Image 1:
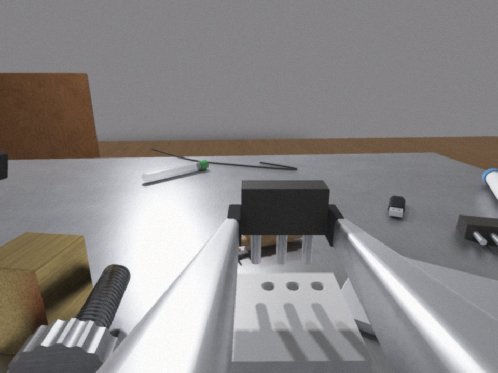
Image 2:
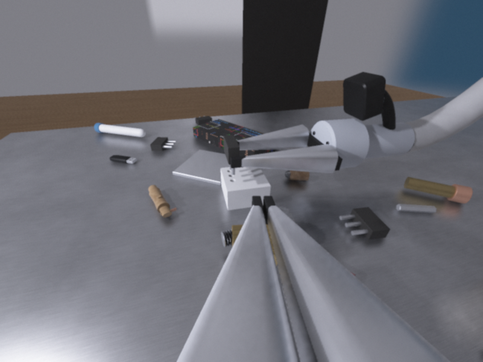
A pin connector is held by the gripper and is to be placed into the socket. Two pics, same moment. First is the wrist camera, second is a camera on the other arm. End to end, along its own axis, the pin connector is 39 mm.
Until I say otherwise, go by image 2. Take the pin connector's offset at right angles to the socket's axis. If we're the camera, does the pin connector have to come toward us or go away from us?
away from us
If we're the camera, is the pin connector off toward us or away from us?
toward us
